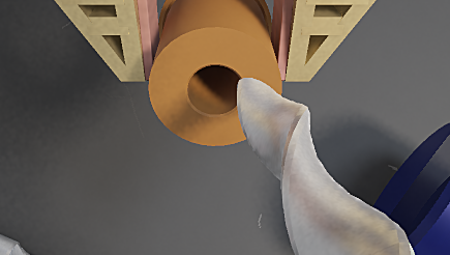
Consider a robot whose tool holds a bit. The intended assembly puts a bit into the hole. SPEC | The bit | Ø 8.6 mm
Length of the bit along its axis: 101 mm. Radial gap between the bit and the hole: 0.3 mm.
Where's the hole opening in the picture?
(215, 91)
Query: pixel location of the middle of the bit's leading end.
(261, 97)
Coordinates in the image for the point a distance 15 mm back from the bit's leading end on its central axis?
(293, 152)
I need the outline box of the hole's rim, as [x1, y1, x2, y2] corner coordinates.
[187, 66, 243, 115]
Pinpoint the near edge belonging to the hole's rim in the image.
(212, 66)
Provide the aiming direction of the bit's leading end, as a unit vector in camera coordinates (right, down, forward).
[-0.15, -0.49, 0.86]
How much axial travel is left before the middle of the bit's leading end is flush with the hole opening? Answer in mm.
8 mm
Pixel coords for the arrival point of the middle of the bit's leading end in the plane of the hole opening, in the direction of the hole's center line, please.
(256, 71)
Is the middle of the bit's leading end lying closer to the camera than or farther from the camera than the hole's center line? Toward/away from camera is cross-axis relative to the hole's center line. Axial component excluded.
Closer
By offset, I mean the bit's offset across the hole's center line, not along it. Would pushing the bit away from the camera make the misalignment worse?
No
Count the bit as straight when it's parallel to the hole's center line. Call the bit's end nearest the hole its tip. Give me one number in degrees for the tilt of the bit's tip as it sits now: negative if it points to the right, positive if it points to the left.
+9°
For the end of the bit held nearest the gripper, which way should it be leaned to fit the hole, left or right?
left
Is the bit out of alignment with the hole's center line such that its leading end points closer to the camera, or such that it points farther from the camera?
Farther
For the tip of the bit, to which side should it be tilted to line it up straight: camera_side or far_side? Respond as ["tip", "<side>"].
["tip", "camera_side"]
